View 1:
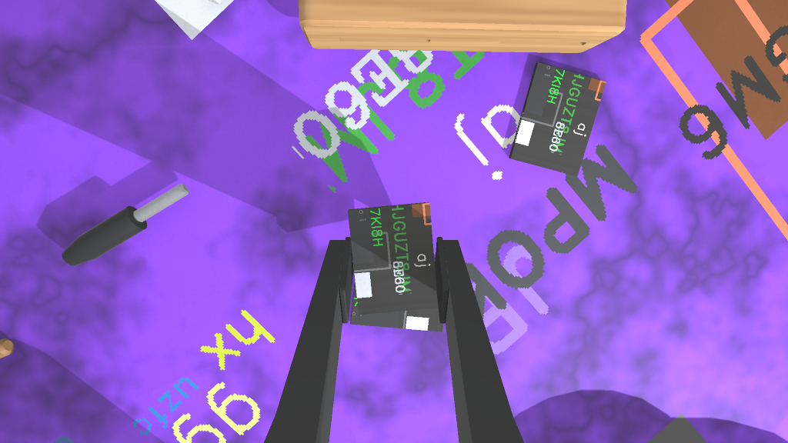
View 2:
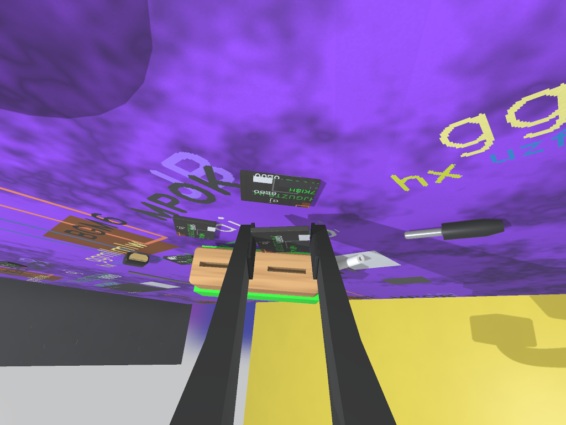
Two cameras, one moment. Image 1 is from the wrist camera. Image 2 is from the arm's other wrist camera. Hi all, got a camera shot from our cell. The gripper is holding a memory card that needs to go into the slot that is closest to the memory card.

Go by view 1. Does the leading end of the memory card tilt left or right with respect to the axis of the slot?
left
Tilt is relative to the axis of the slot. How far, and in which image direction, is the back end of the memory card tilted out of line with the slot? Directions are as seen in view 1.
5° to the right
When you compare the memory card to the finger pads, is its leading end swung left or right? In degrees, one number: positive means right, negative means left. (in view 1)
-5
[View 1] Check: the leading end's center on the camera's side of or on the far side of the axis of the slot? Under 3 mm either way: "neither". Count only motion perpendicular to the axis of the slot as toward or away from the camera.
neither
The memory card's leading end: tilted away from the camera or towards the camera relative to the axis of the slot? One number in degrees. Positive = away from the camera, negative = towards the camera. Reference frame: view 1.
0
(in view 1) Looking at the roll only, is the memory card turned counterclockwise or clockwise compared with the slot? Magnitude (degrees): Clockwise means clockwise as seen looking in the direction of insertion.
counterclockwise, 4°
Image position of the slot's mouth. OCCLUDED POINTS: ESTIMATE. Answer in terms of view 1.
(385, 40)
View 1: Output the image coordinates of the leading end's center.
(388, 205)
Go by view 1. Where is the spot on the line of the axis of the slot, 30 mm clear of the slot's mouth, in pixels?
(385, 149)
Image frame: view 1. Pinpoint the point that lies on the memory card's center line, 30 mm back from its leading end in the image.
(397, 304)
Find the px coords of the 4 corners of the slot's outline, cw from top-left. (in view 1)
(339, 37), (430, 39), (428, 42), (339, 41)
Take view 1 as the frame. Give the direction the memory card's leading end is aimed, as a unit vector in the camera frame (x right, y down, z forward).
[-0.09, -0.99, -0.13]
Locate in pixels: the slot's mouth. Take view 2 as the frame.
(286, 270)
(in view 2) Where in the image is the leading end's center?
(286, 250)
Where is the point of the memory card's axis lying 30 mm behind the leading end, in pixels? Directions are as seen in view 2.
(280, 230)
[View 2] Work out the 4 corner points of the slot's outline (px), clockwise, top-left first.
(267, 266), (306, 269), (305, 273), (267, 271)
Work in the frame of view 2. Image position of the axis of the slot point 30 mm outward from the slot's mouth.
(287, 258)
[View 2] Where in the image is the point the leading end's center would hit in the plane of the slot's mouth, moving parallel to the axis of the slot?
(285, 269)
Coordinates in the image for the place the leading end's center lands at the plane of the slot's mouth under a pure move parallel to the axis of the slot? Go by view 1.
(388, 40)
